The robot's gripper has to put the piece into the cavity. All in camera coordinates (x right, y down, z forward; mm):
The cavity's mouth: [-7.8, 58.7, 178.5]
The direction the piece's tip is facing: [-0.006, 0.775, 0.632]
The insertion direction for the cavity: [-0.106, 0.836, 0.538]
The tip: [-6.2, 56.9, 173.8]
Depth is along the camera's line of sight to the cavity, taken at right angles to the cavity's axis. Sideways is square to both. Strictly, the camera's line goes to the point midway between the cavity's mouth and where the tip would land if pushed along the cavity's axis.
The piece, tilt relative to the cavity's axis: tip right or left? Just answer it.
Right
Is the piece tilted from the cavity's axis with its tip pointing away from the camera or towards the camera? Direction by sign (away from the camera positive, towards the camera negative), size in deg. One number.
7
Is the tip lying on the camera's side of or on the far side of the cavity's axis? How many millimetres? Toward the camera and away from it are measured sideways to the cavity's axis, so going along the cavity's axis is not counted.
3 mm to the camera's side
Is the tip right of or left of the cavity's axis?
Right
